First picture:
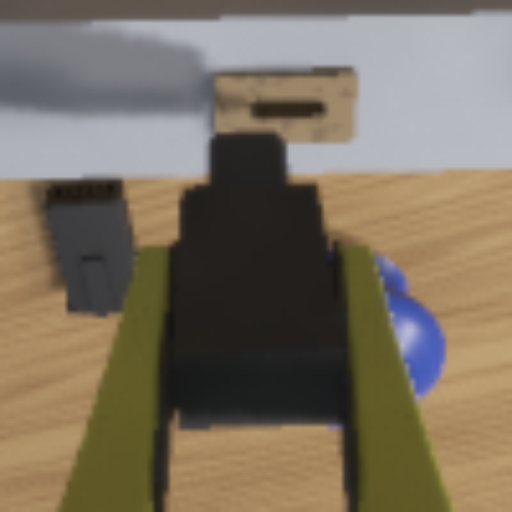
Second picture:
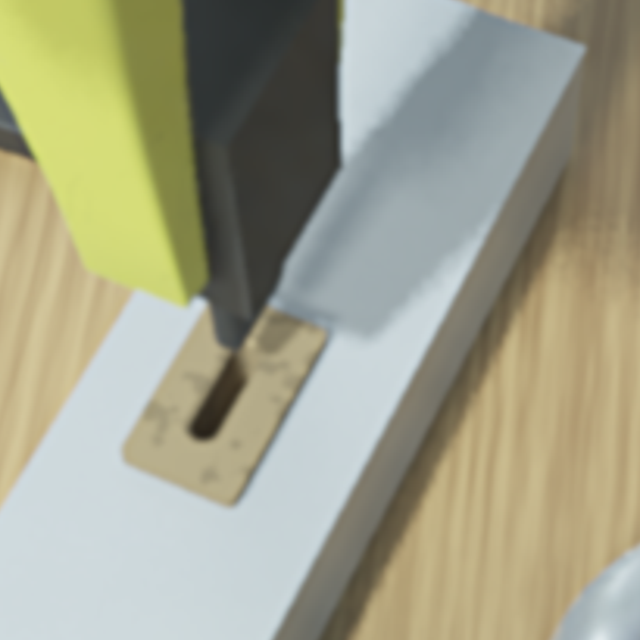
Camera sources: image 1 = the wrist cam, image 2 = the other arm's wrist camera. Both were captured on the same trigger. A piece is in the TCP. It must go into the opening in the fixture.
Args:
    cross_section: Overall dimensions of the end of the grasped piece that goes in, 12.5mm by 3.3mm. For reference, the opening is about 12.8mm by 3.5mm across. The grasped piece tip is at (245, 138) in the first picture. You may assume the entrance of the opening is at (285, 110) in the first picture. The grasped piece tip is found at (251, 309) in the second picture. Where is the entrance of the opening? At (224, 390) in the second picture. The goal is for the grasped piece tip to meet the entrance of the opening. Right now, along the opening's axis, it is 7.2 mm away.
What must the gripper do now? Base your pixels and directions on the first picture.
Move the piece 6.6 mm right and 0.6 mm away from the camera. Then guide it straight in.

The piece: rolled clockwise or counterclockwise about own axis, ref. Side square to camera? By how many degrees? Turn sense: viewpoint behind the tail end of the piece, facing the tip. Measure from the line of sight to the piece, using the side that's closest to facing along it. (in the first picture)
Clockwise, 2°

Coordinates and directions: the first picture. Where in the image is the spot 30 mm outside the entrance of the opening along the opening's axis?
(294, 246)

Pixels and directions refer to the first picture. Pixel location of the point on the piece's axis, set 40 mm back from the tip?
(256, 345)

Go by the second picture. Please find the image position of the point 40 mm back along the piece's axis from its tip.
(217, 75)

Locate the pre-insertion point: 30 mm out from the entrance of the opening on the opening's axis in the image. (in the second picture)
(199, 235)

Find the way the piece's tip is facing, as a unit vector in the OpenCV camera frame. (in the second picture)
[0.04, 0.43, 0.90]

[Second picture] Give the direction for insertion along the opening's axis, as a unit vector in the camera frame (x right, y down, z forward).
[0.03, 0.45, 0.89]

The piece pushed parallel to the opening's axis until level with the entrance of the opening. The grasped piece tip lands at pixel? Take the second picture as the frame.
(255, 344)

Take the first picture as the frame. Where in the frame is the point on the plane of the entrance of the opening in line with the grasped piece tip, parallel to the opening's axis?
(245, 109)

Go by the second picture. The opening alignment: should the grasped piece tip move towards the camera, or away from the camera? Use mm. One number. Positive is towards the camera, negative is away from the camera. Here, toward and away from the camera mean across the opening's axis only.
5.2
